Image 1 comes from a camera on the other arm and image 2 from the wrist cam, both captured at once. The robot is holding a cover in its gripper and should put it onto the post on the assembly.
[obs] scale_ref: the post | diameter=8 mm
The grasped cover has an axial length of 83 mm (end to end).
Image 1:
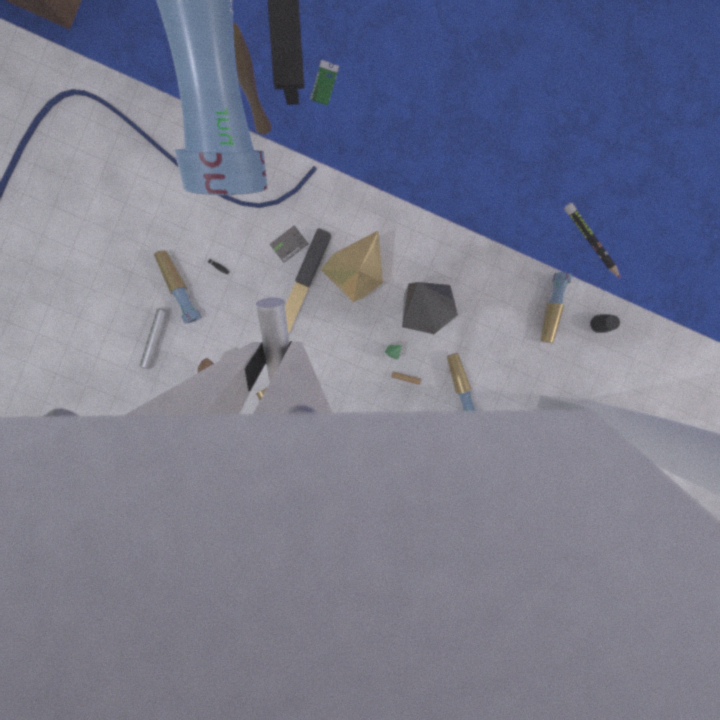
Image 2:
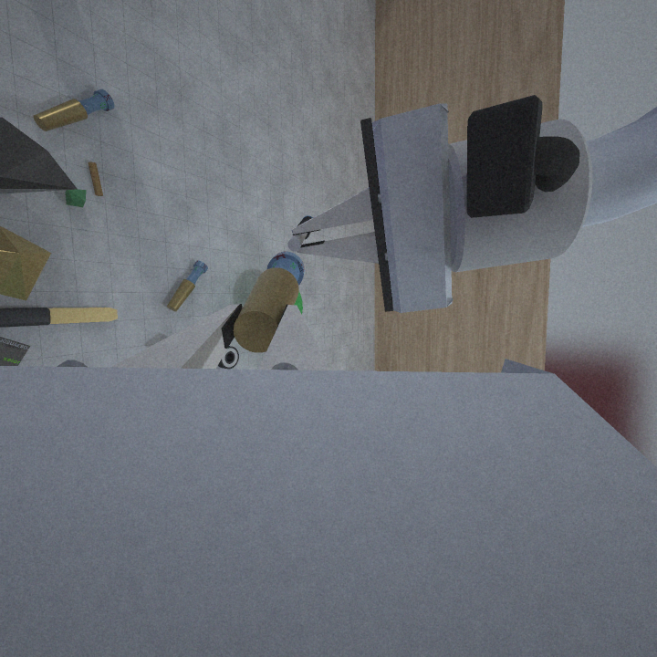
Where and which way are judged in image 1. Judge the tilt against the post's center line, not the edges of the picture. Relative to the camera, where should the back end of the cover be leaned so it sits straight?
Away from the camera

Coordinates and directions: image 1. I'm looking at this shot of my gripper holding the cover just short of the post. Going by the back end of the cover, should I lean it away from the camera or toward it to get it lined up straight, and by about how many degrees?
Away from the camera, 3°

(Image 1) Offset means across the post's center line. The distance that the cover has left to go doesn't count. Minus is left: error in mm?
-6.2 mm

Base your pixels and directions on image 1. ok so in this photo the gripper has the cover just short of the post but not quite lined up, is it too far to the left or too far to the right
too far to the left

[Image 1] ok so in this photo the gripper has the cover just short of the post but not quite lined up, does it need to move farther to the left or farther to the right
farther to the right

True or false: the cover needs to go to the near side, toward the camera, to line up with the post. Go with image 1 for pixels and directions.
True
